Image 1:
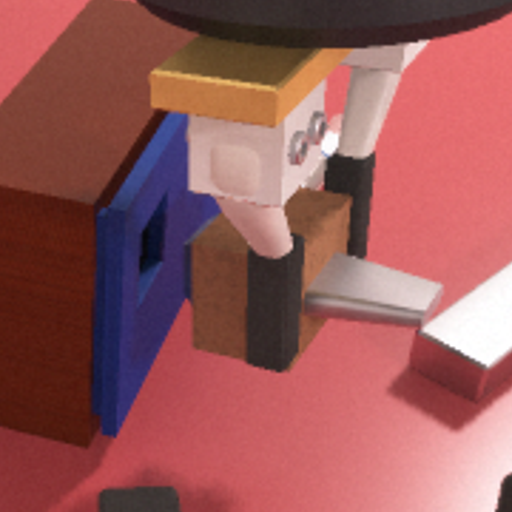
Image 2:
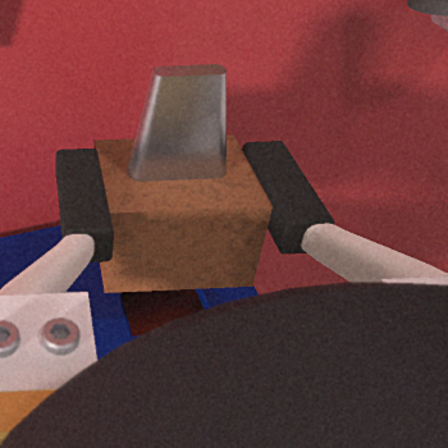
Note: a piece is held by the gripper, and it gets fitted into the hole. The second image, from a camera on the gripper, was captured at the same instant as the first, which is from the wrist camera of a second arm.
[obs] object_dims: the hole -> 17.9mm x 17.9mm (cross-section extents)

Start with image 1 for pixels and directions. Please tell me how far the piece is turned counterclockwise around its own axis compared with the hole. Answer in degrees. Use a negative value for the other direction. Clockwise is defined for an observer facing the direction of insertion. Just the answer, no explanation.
-2.8

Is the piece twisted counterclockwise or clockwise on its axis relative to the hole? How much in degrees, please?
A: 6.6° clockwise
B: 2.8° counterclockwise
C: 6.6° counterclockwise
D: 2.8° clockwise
D

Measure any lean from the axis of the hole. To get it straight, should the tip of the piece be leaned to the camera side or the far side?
Lean it 11.5° to the camera side.

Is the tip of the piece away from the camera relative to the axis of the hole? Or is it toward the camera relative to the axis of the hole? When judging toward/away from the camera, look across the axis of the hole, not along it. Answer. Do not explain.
Toward

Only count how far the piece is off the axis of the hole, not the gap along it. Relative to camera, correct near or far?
Far

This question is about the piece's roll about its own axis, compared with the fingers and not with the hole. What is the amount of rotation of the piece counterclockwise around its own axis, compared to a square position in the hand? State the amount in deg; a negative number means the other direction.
0.0
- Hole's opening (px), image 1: (152, 248)
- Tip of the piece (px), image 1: (195, 256)
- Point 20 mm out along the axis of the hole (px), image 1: (245, 267)
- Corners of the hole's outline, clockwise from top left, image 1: (167, 190), (162, 261), (137, 306), (142, 234)
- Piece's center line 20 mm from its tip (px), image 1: (286, 275)
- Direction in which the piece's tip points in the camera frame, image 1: [-0.87, -0.27, 0.41]
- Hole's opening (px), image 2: (162, 298)
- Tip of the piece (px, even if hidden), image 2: (163, 268)
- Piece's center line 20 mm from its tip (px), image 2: (172, 199)
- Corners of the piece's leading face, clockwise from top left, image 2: (134, 251), (183, 249), (195, 286), (142, 289)
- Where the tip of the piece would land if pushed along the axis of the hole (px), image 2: (168, 300)
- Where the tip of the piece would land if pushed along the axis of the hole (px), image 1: (151, 247)
